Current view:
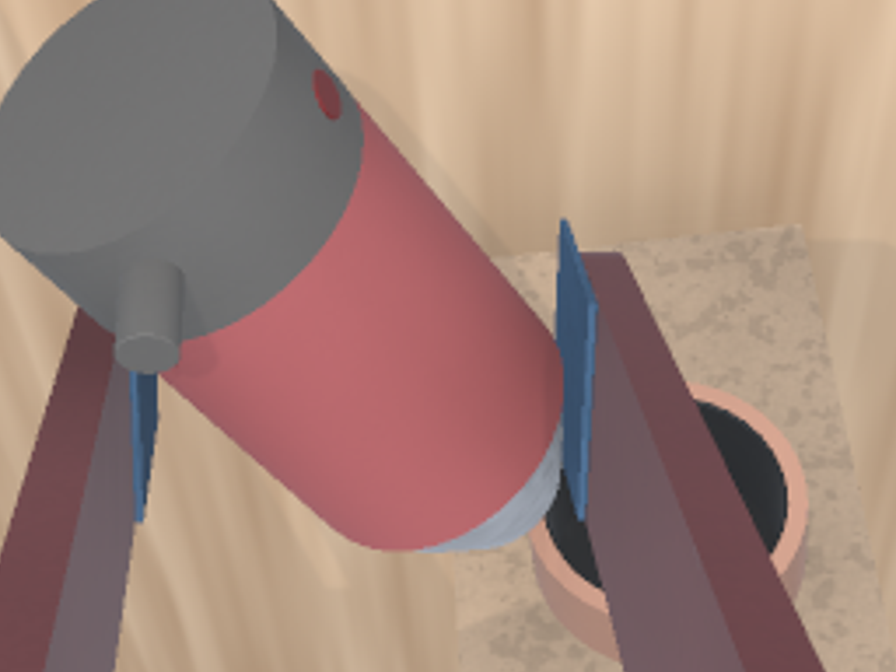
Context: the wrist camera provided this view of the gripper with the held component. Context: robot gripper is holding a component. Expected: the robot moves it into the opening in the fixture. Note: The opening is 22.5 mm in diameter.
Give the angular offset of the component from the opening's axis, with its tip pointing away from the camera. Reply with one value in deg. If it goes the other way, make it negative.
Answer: -1
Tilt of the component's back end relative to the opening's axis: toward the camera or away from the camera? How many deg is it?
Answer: 1 degree away
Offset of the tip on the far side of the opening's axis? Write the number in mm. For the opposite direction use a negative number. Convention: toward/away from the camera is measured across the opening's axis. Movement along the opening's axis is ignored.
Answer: 2
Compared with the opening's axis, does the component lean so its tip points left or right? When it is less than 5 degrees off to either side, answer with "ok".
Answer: right
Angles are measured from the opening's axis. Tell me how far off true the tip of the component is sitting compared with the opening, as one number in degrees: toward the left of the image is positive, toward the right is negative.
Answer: -21°
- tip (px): (496, 484)
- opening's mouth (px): (663, 496)
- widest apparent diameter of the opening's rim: 238 px
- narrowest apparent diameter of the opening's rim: 204 px
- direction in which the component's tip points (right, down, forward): [0.51, 0.56, 0.66]
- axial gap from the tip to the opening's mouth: 3 mm
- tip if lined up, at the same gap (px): (662, 479)
